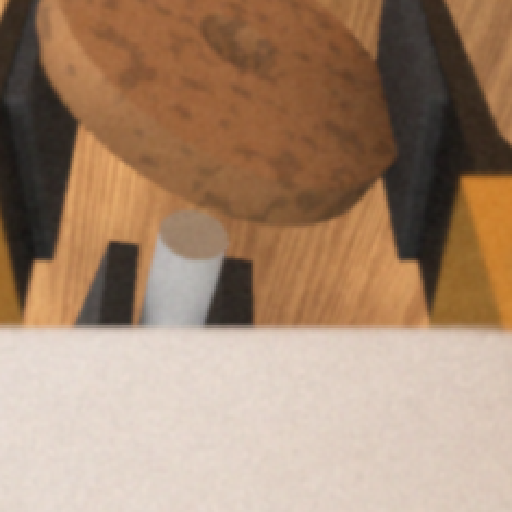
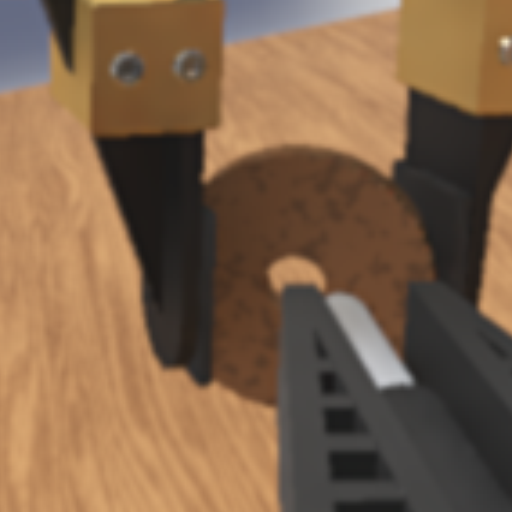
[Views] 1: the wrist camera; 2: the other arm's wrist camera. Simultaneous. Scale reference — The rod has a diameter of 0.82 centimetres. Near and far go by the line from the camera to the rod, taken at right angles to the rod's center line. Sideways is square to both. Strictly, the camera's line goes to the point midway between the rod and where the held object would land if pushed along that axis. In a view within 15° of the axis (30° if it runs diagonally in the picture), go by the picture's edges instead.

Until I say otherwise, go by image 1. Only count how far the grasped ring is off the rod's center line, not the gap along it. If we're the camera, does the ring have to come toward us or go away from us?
toward us

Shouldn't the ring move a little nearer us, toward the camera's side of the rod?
Yes

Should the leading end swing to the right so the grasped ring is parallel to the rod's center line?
Yes

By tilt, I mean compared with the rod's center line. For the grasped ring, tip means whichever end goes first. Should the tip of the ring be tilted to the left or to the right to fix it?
The tip should be tilted to the right.

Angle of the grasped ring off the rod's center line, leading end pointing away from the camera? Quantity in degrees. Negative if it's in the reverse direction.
-3

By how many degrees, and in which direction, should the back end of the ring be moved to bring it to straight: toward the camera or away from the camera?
3°, toward the camera

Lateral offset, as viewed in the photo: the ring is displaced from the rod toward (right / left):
Left
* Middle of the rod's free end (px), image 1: (193, 234)
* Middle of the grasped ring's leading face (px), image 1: (212, 83)
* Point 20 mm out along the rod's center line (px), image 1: (227, 102)
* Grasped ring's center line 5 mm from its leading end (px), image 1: (234, 48)
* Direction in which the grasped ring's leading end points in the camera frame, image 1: [-0.45, 0.69, 0.57]
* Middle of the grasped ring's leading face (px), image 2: (294, 286)
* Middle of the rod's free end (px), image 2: (337, 324)
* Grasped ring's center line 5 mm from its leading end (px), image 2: (298, 275)
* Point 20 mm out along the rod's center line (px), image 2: (308, 273)
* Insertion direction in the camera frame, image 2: [0.01, 0.28, -0.96]
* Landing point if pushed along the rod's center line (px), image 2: (322, 339)
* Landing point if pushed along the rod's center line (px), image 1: (179, 220)
